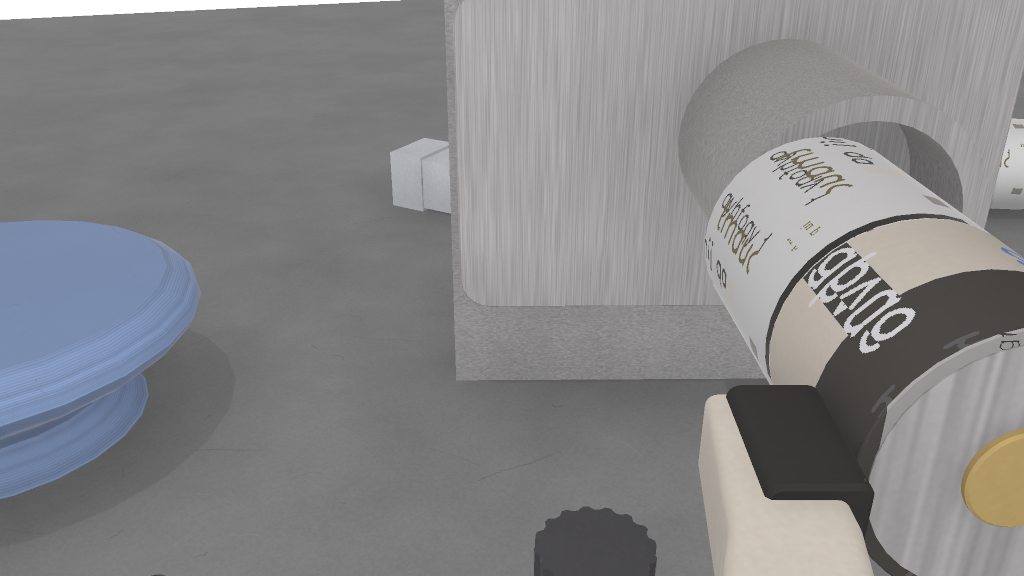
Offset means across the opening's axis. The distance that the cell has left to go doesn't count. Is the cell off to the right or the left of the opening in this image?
The left

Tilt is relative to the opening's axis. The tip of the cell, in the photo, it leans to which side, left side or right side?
left

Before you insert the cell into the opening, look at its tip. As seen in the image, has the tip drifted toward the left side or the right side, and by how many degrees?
The left side, 2 degrees
